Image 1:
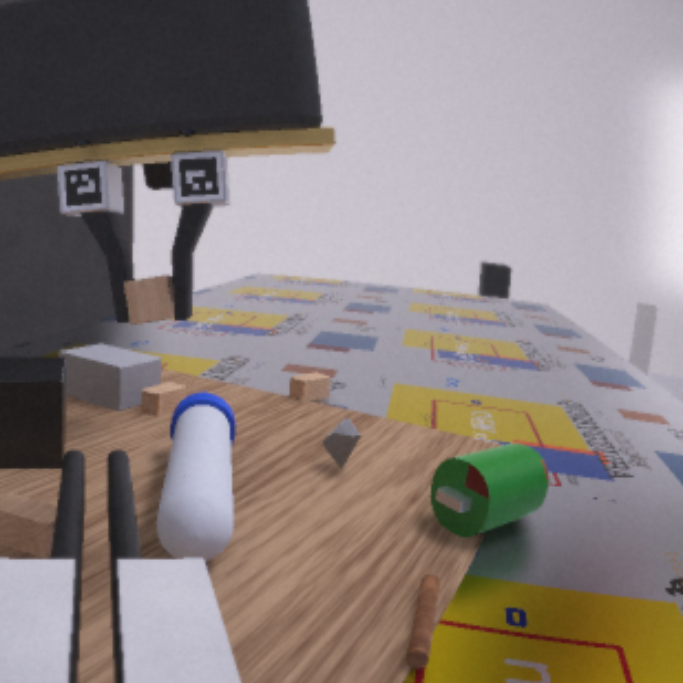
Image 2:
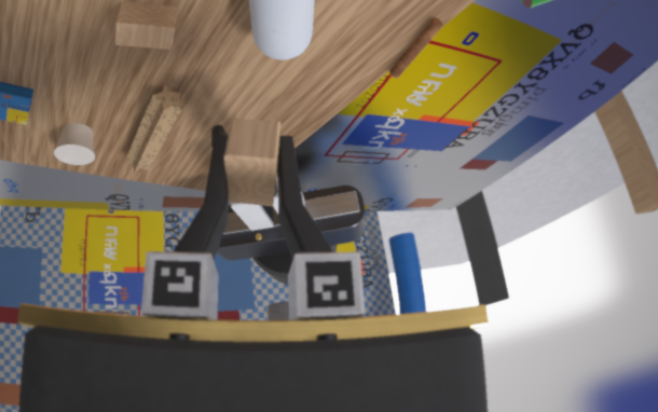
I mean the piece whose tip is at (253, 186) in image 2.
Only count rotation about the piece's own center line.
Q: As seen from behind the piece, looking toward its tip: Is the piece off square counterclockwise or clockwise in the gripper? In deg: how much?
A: Clockwise, 6°

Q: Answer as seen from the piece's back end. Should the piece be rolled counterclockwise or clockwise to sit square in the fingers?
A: Counterclockwise

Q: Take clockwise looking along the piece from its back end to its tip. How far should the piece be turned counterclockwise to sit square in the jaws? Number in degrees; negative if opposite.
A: 6
